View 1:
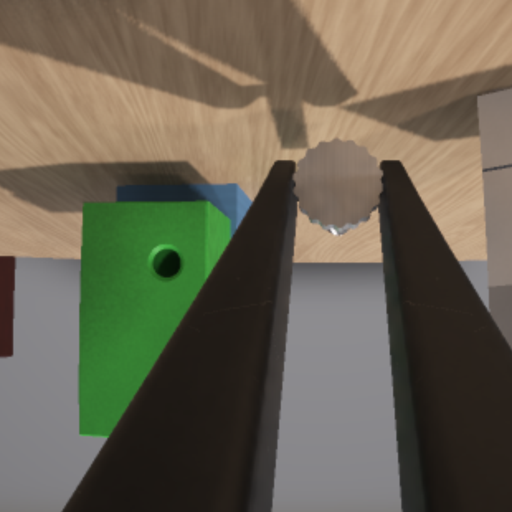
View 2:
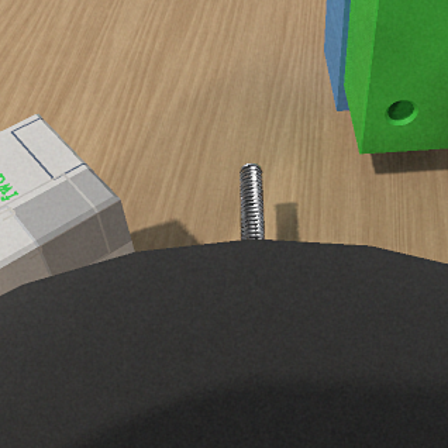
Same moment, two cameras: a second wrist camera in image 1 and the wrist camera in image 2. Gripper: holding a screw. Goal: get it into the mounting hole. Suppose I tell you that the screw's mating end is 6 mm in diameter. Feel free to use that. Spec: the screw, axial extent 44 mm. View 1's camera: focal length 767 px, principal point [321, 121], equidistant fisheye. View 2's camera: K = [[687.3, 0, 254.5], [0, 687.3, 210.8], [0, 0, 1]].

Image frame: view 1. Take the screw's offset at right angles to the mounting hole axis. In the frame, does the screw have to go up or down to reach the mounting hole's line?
It has to go down in the frame.

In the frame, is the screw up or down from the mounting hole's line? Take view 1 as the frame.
It's up from the line in the frame.

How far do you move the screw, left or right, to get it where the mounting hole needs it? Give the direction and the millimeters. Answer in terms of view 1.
40 mm left

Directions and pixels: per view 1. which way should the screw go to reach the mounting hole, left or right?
left

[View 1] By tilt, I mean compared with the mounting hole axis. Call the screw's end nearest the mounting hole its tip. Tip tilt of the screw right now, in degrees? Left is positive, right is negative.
+2°

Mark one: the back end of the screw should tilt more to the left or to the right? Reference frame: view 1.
left
